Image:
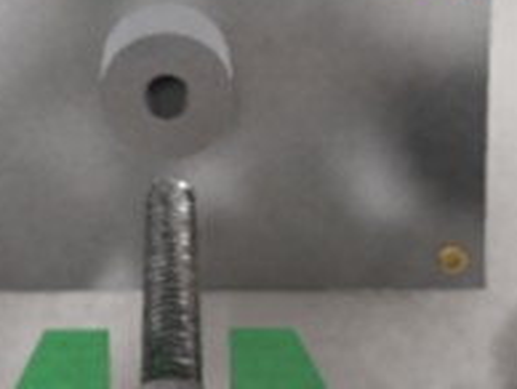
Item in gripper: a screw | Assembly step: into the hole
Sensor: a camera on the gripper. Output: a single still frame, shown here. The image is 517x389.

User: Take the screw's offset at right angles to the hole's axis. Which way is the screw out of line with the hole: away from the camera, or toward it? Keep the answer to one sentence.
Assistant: It is out of line away from the camera.

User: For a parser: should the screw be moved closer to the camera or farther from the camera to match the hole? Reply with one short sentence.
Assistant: It should be moved closer to the camera.

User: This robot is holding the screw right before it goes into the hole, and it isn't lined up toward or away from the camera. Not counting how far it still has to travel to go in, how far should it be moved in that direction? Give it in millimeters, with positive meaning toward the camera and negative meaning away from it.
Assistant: +1 mm

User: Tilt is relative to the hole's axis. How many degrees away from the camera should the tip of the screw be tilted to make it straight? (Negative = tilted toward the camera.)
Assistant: 9°
